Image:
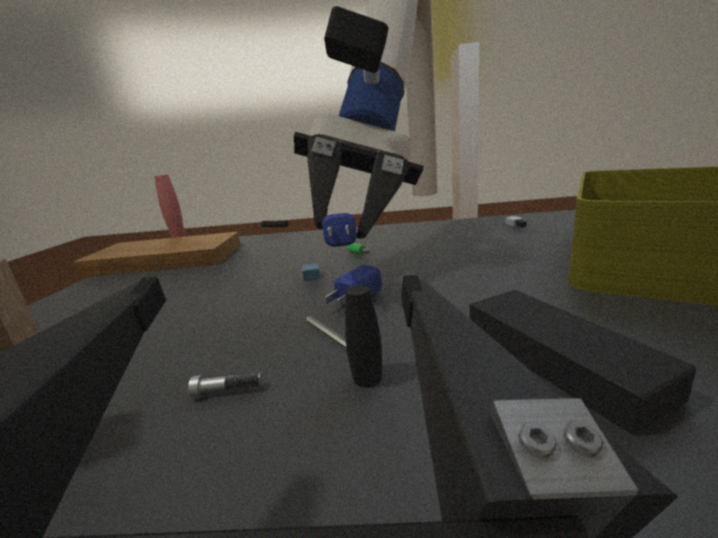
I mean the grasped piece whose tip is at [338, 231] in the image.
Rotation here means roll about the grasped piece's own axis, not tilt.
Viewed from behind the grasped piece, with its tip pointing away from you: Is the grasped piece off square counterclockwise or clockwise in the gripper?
clockwise
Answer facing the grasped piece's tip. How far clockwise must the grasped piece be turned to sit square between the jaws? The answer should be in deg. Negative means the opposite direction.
20
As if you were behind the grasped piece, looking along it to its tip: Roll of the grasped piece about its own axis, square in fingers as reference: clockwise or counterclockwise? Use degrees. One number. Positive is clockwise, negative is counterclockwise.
20
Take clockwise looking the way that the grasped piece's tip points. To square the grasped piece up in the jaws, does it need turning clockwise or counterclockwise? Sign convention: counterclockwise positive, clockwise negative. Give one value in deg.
20
